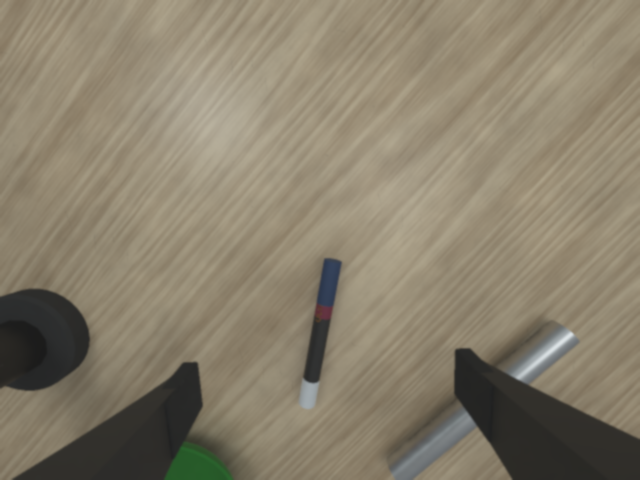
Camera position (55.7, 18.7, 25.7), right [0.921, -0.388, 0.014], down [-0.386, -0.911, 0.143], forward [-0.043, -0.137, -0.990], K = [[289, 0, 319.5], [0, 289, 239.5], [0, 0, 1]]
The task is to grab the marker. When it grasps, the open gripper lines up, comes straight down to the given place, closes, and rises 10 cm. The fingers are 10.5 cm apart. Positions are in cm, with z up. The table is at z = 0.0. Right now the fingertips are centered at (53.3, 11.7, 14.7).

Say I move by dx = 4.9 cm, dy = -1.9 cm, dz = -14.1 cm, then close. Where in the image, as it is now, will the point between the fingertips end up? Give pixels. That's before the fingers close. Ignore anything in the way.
(379, 279)

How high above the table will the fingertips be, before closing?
0.6 cm

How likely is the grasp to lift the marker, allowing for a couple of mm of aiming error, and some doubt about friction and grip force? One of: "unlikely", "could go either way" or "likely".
unlikely
